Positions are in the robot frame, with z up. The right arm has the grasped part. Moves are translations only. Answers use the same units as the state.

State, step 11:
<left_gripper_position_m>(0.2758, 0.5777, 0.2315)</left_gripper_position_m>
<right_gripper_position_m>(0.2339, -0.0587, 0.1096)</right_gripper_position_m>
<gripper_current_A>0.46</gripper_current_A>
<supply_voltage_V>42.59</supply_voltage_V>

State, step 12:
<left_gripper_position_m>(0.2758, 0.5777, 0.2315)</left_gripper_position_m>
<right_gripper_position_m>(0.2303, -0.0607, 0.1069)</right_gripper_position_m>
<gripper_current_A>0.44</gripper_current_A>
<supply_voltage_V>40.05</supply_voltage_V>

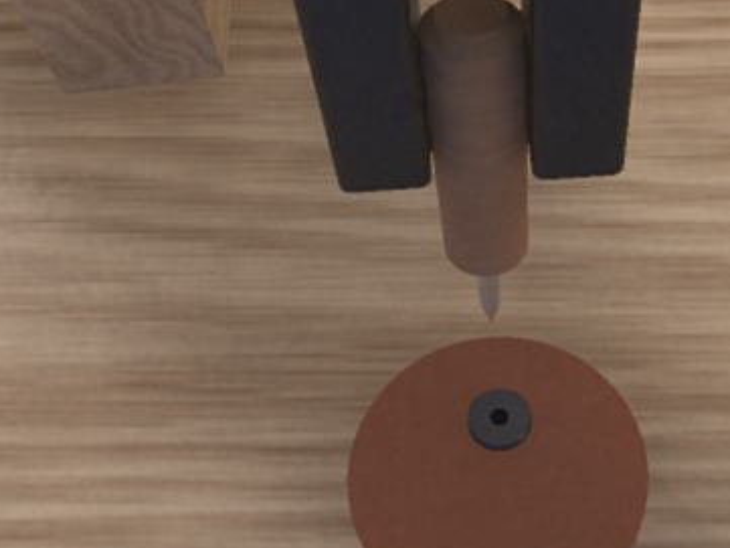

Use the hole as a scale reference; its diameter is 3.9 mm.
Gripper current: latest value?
0.44 A

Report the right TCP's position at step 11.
(0.2339, -0.0587, 0.1096)
